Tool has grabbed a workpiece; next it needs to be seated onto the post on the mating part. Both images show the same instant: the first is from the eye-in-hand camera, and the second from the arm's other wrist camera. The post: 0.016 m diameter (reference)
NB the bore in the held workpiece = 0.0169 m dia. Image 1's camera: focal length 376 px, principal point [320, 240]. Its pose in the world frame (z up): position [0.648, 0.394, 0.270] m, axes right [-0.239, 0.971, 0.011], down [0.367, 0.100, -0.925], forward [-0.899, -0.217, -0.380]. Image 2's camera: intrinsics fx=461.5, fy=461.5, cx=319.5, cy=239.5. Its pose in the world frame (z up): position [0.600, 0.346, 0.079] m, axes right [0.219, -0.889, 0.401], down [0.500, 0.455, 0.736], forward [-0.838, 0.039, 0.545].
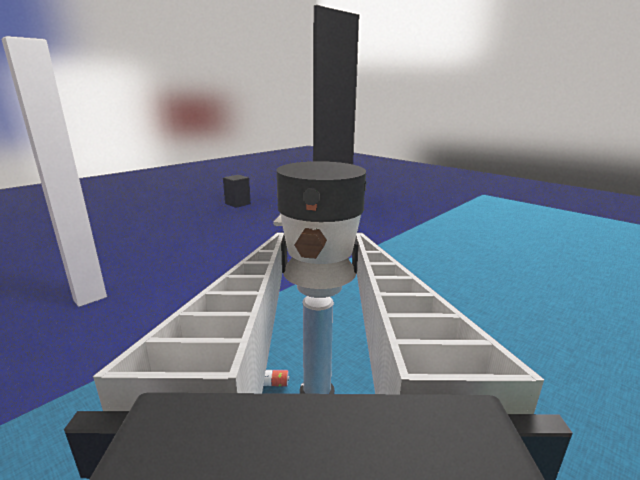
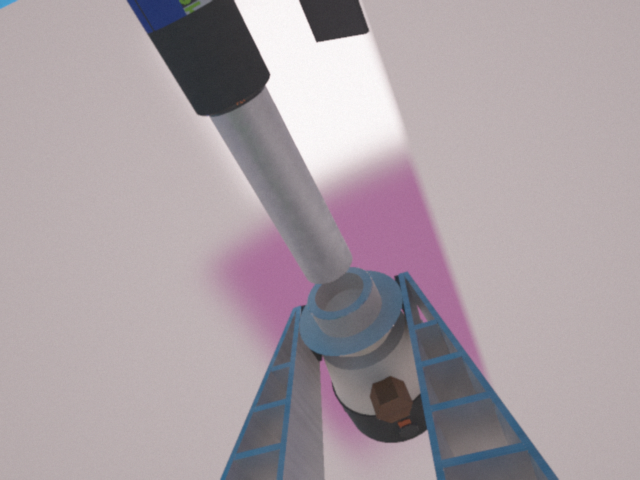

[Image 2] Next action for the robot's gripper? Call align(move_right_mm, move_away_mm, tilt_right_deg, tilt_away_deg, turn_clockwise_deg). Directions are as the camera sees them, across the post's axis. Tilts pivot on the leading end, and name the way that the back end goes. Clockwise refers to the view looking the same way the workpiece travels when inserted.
align(1.2, 1.4, 0, 0, 0)
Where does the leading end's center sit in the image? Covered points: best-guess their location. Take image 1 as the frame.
[319, 286]
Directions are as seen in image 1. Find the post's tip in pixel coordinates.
[318, 300]
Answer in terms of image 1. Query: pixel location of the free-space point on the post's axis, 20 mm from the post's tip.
[318, 265]
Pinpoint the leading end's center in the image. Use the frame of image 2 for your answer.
[338, 291]
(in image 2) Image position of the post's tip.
[330, 267]
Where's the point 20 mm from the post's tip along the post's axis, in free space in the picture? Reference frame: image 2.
[353, 309]
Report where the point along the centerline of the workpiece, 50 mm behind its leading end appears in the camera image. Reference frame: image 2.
[388, 379]
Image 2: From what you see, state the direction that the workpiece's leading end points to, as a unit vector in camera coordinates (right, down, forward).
[-0.40, -0.74, -0.55]
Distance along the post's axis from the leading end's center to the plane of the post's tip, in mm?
8.9 mm
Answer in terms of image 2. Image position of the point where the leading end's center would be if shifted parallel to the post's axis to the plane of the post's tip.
[328, 272]
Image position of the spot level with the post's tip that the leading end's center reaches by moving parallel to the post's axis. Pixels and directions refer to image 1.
[319, 301]
